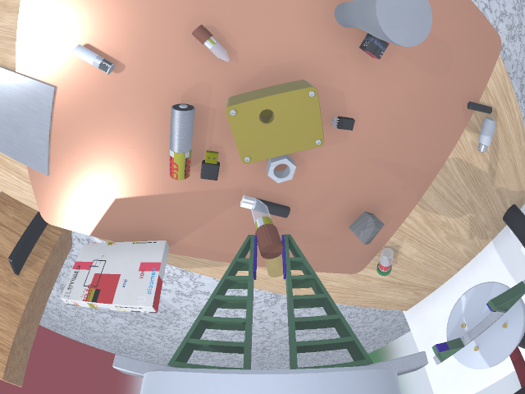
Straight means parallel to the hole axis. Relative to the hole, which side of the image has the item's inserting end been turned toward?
Left
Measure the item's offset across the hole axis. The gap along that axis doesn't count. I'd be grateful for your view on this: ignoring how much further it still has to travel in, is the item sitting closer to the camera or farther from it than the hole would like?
farther
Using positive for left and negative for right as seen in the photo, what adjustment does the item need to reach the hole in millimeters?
-18.4 mm
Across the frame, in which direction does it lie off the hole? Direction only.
left
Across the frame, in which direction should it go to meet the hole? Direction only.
right
